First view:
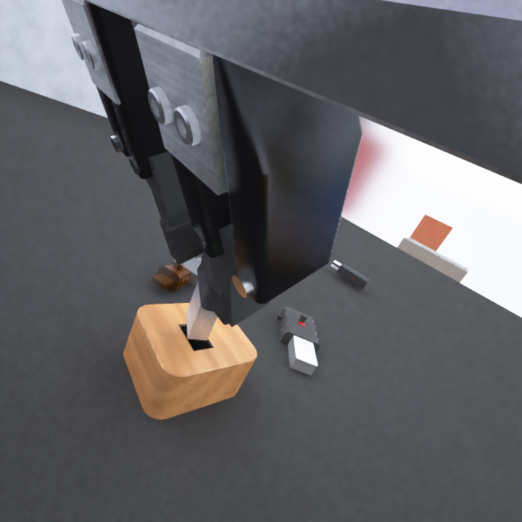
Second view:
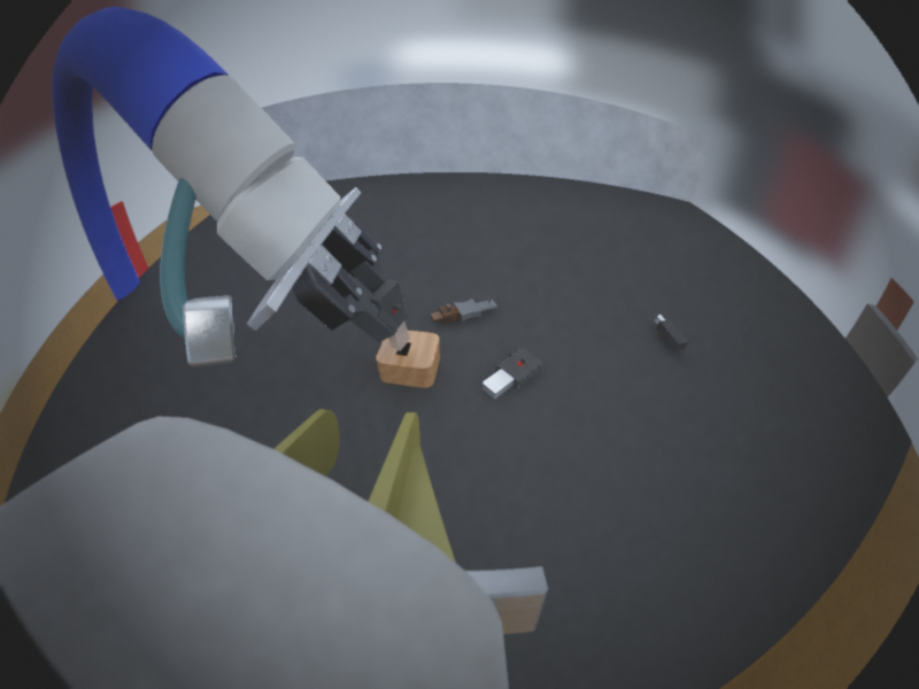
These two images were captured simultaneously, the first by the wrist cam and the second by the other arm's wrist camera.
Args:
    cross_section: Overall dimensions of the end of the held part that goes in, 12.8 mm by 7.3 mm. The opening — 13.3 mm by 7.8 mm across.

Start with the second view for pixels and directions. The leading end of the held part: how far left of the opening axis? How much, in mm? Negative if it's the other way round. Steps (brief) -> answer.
Tip at [400, 343], opening at [403, 348]
Gap along the axis ≈ 4.7 mm
Pushed straight in, it lands at [401, 348]
Its miss has a component of 2.2 px left
Scale that way ≈ 1.36 px/mm
Offset = 2.2 / 1.36 = 1.6 mm
Final answer: 1.6
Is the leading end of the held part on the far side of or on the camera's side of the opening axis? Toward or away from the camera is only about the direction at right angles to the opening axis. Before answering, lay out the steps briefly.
The second view: tip at [400, 343], opening at [403, 348]
The first view: tip at [196, 327], opening at [195, 336]
Let g be the gap along the axis, d the offset away from the second view's camera, and s the offset to the right in the second view
s ≈ -1.6 mm
In the second view it looks 3.8 mm out along the axis: 0.72 g + 0.69 d = 3.8
In the first view it looks -1.3 mm across the axis (right is positive): -0.89 d + 0.46 s = -1.3
Solving: g = 4.7 mm, d = 0.6 mm
Final answer: Far side
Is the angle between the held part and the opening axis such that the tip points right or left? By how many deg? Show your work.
Tip at [400, 343]
30 mm back along its center line: [391, 312]
If it were straight, that would be at [396, 310]
The difference has a component of 5.6 px left
At about 1.5 px/mm, that's 5.6 / 1.5 = 3.7 mm
Its rear end leans asin(3.7 / 30) = 7° that way, so its tip points right
Final answer: Right, 7 degrees
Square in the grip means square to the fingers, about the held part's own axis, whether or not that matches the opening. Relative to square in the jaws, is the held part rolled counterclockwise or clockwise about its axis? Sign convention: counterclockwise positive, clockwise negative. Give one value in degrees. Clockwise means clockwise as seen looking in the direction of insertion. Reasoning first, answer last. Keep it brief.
Across its tip, its midline runs from [396, 349] to [405, 338]
Square in the fingers, that would run from [399, 350] to [402, 337]
So it's rolled about 26° clockwise
Final answer: -26
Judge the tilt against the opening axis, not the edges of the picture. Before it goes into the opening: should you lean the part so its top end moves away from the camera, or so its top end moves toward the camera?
away
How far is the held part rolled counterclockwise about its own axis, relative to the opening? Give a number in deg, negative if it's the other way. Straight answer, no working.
-20
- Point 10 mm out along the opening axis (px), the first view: [204, 316]
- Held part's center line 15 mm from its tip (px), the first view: [207, 297]
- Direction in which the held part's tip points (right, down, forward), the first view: [-0.38, 0.80, 0.46]
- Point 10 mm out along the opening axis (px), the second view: [402, 338]
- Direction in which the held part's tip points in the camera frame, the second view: [0.09, 0.68, 0.73]
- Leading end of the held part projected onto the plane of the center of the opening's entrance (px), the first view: [191, 336]
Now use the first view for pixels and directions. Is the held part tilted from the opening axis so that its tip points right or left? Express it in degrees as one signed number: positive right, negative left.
2
